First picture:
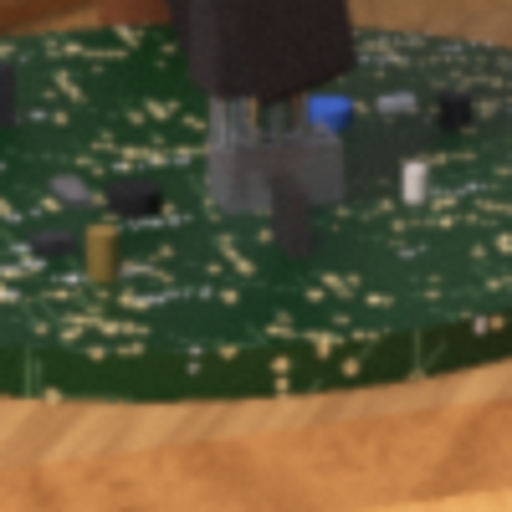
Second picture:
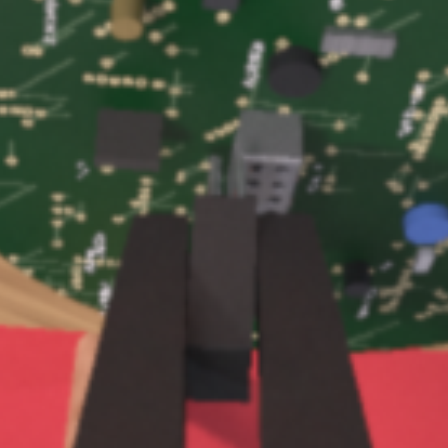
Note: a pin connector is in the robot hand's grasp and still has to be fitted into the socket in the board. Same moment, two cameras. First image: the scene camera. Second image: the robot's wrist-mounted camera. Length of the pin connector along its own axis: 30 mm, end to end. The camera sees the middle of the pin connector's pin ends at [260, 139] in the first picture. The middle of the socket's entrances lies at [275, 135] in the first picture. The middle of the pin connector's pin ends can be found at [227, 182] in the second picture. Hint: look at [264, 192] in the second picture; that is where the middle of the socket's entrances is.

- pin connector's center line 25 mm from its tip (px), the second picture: [220, 344]
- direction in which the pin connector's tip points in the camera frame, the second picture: [0.04, -0.72, 0.69]
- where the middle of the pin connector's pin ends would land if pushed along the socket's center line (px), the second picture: [227, 173]
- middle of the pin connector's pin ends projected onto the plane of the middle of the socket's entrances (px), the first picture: [260, 151]
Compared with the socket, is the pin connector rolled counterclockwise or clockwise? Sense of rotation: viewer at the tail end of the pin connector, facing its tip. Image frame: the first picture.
counterclockwise
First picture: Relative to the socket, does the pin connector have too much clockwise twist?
No.
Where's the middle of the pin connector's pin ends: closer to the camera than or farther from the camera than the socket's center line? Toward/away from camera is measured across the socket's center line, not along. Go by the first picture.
closer
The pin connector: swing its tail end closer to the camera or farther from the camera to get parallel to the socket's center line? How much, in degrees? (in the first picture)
farther, 2.2 degrees
